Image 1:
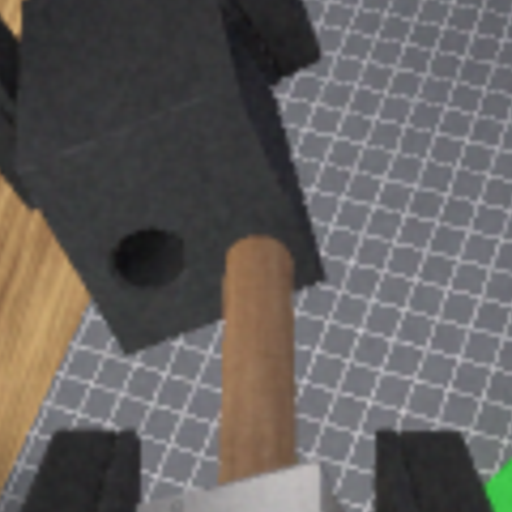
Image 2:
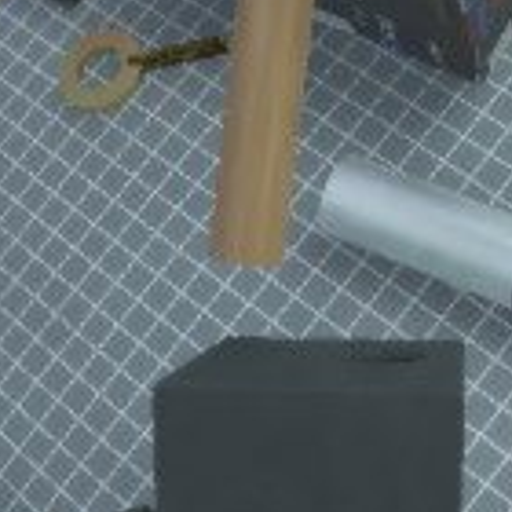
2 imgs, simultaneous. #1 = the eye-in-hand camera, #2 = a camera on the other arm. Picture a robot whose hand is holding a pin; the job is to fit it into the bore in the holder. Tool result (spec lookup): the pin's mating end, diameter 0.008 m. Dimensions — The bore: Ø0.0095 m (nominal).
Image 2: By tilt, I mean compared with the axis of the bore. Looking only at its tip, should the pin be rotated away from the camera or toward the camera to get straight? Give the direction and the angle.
Toward the camera, 3°

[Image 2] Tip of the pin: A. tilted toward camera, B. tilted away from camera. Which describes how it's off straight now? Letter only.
B

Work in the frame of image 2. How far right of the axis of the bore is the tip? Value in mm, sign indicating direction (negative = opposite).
-14.1

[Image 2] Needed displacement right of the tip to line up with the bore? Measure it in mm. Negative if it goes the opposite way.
+14.1

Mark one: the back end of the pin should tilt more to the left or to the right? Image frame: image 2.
left

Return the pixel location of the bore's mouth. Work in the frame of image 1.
x=151, y=263

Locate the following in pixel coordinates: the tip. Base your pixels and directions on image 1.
x=258, y=263

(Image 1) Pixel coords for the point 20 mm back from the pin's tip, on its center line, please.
x=258, y=373

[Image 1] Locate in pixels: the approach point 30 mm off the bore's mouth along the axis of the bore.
x=170, y=423

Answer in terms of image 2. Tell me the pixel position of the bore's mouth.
x=376, y=355

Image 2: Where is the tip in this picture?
x=245, y=260

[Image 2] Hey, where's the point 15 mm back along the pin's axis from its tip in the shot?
x=261, y=121

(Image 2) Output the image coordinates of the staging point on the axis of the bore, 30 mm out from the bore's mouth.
x=377, y=76

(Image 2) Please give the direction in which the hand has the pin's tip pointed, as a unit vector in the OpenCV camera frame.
[-0.12, 0.97, 0.20]

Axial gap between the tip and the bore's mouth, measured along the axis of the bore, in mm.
10.2 mm

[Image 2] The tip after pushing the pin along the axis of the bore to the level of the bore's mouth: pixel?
x=246, y=354

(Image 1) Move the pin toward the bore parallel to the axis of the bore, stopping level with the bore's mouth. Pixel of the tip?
x=248, y=214

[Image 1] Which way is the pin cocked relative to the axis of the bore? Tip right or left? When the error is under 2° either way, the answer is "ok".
Right
